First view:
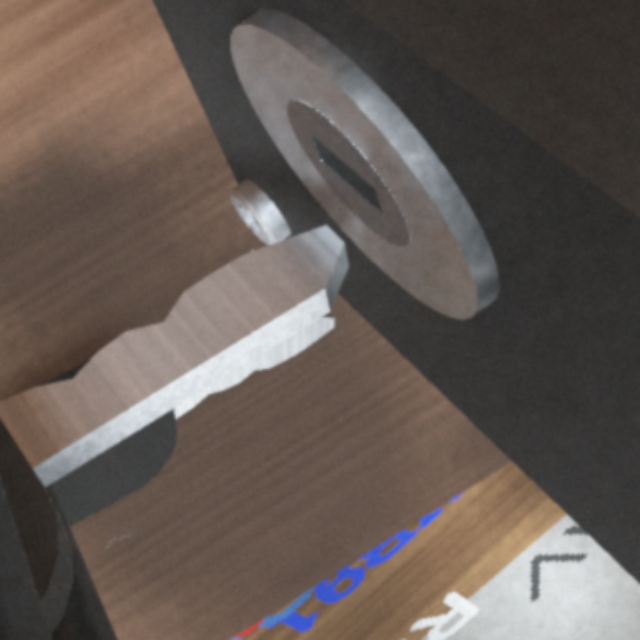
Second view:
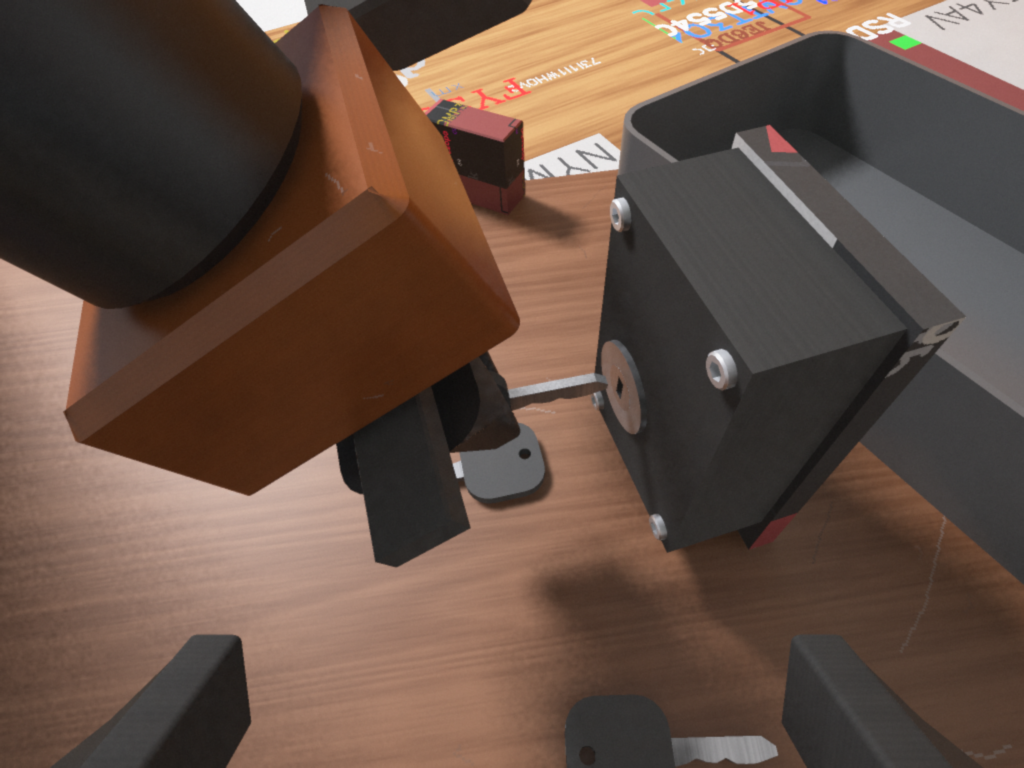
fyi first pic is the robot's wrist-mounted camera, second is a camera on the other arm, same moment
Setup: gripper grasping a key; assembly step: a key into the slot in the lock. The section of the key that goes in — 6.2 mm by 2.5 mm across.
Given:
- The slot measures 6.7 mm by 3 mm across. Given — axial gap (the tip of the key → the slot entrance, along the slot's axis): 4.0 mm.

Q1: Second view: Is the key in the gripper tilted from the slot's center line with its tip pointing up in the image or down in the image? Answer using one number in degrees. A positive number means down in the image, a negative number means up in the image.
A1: +4.8
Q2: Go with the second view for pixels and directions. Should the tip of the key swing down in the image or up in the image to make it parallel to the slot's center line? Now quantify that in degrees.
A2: 4.8 deg up
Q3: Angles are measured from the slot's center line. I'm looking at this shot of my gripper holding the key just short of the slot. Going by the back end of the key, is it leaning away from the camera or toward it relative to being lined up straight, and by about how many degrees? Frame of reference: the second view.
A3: Away from the camera, 5.0°
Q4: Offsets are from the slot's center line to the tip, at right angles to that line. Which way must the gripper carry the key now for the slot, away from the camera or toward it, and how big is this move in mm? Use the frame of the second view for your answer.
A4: Away from the camera, 3.5 mm.
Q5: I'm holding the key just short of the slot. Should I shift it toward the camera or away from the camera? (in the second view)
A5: I should shift it away from the camera.
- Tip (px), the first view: (337, 245)
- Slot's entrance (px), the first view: (347, 173)
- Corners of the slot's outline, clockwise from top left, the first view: (311, 133), (375, 188), (383, 213), (320, 159)
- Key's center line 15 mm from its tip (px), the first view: (140, 367)
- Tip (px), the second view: (606, 382)
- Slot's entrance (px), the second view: (619, 388)
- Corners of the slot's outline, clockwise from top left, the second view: (618, 375), (623, 384), (620, 399), (616, 391)
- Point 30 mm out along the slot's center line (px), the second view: (507, 420)
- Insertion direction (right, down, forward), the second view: [0.95, -0.27, 0.14]
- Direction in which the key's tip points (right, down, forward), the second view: [0.98, -0.19, 0.05]
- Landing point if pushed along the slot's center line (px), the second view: (621, 377)
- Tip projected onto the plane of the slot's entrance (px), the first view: (388, 208)
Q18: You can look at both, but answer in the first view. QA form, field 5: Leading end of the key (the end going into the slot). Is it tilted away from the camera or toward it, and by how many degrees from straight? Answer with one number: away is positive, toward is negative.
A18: 4.6°
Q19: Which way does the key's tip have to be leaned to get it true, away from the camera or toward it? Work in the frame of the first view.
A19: Toward
